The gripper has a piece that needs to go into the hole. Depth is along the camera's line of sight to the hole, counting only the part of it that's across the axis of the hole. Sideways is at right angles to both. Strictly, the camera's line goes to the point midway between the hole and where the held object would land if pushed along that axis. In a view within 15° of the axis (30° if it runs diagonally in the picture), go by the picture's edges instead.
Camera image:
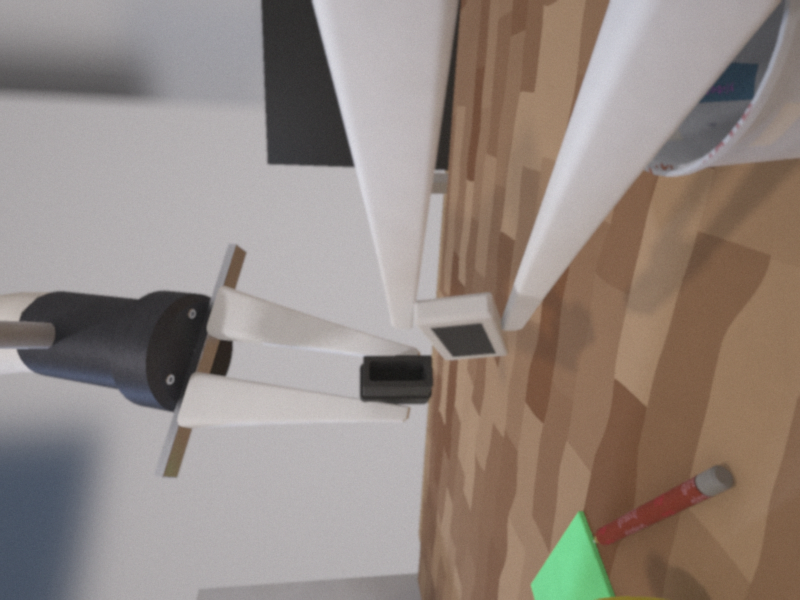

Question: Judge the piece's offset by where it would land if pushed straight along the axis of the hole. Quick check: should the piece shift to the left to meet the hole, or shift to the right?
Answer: It should shift to the left.
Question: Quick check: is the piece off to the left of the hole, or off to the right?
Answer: It's off to the right.
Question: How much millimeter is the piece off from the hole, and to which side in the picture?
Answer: 23.7 mm to the right
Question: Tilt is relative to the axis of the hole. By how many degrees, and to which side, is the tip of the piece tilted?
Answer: 18° to the right
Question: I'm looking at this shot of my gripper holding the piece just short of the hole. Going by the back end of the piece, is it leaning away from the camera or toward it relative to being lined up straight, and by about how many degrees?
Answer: Toward the camera, 10°
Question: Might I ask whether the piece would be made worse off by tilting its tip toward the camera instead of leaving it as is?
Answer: No
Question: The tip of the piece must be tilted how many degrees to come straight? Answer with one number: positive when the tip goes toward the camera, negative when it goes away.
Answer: +10°
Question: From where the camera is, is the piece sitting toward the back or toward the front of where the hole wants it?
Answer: back
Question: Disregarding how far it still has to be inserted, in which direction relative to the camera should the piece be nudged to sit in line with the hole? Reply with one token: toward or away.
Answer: toward
